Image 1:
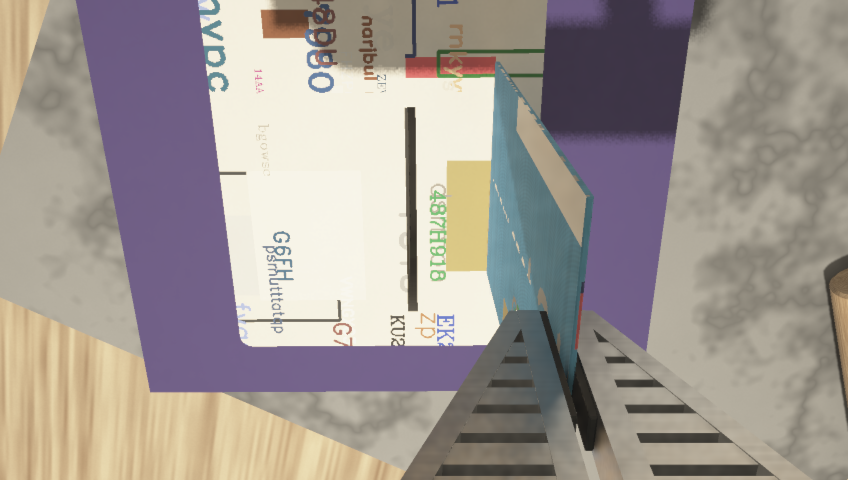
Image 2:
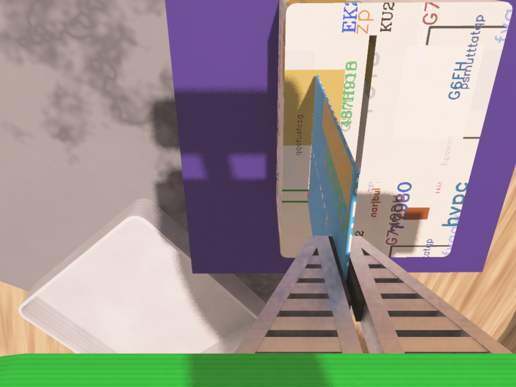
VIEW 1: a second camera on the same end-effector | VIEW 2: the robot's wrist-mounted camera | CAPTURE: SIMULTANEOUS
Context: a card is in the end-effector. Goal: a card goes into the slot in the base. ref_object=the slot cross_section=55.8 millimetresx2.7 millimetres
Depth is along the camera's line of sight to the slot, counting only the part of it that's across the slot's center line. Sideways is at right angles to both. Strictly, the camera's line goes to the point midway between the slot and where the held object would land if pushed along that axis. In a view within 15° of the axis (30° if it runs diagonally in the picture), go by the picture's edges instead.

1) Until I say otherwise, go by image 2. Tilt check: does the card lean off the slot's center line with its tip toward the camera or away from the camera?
away

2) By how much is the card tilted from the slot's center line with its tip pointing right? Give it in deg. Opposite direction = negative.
1

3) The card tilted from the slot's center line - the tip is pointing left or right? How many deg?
1° right

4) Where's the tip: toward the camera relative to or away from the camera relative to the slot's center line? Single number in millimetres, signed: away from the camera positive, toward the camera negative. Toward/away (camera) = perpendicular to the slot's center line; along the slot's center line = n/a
1.6

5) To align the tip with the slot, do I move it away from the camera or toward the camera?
toward

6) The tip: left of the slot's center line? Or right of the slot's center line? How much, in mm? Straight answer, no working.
23.4 mm left

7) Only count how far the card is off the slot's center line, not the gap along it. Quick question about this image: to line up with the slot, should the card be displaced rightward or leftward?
It should be displaced rightward.

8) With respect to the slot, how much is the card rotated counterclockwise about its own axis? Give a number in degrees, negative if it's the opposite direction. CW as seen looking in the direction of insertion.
0
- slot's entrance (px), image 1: x=411, y=215
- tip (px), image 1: x=492, y=173
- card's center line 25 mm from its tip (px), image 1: x=506, y=212
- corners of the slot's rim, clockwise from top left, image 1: x=404, y=107, x=415, y=107, x=417, y=311, x=407, y=311
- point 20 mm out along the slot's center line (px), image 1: x=410, y=247
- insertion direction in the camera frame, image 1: [0.00, -0.39, 0.92]
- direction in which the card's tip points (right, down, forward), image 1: [-0.03, -0.41, 0.91]
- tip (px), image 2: x=312, y=144
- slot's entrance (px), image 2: x=364, y=110
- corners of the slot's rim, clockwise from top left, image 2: x=369, y=35, x=376, y=35, x=360, y=174, x=353, y=174
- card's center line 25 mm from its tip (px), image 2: x=318, y=170
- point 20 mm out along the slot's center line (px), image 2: x=376, y=128
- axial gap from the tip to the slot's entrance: 4.0 mm
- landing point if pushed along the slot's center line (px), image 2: x=311, y=140
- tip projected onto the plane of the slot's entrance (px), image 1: x=490, y=168

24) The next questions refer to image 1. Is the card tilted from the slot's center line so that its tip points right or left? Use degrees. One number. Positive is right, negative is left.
-2

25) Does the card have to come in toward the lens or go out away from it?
out
